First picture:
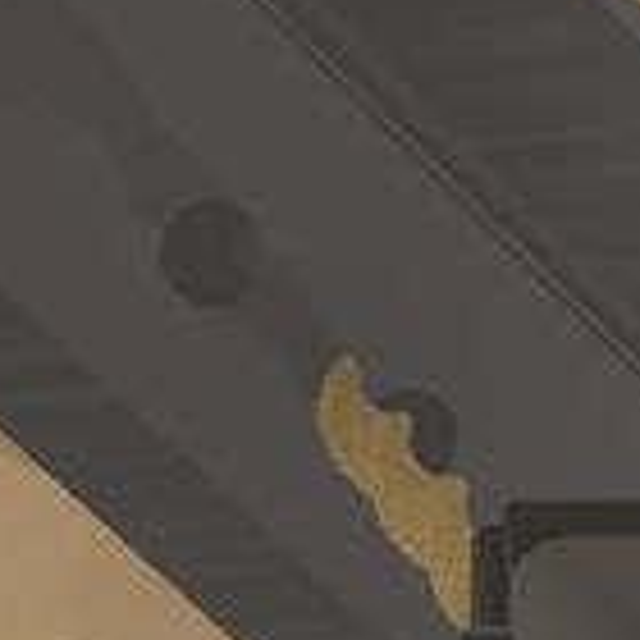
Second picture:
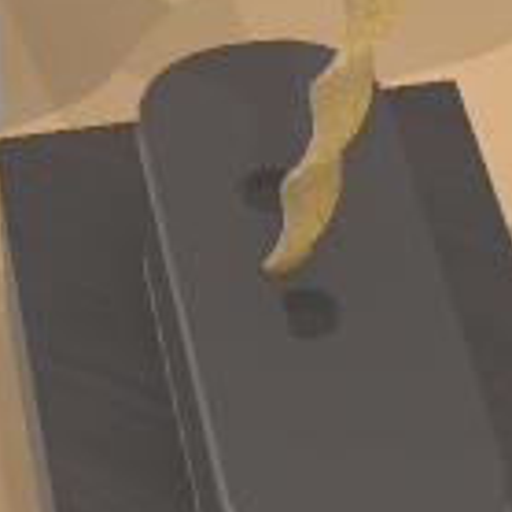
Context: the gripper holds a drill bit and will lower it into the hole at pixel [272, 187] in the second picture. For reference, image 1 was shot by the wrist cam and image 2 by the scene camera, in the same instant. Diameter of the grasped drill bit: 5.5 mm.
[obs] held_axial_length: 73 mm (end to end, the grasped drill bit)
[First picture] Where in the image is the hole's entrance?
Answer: (214, 255)
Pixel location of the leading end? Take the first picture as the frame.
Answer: (338, 395)
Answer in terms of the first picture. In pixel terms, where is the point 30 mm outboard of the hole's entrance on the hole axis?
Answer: (182, 383)
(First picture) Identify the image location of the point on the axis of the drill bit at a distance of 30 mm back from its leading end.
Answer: (452, 540)
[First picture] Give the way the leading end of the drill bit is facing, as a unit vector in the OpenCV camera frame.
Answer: [-0.23, -0.33, 0.91]
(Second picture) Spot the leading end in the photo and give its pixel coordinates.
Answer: (287, 257)
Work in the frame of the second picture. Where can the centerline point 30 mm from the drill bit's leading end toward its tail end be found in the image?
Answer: (354, 49)
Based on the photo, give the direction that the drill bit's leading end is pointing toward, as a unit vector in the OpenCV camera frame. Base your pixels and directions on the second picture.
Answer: [-0.12, 0.61, 0.78]
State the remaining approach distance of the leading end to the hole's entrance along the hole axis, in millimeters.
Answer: 1.9 mm
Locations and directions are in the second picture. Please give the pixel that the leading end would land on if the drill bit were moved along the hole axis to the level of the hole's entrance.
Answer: (287, 272)
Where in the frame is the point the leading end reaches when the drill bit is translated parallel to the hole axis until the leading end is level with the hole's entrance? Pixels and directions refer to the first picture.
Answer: (338, 387)
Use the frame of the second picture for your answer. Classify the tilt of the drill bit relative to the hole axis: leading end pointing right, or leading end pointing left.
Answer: Left
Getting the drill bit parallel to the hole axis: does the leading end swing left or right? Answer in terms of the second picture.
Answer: Right
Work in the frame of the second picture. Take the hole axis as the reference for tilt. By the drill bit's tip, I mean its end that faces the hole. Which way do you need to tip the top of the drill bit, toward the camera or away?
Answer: away
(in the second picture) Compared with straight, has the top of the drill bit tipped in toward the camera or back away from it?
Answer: It has tipped 8 degrees in toward the camera.
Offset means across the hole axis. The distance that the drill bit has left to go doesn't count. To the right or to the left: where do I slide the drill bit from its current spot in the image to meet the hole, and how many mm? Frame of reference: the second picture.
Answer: To the left, 1.4 mm
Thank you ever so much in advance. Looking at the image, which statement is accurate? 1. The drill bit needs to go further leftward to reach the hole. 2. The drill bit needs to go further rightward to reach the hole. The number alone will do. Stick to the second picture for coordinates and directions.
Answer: 1
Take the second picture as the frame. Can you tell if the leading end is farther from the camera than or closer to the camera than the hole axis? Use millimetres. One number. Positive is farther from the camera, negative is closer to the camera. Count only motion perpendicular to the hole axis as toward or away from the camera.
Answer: -11.9
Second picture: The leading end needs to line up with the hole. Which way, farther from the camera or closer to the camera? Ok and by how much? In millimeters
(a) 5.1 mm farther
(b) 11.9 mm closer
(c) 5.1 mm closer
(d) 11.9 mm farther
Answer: d
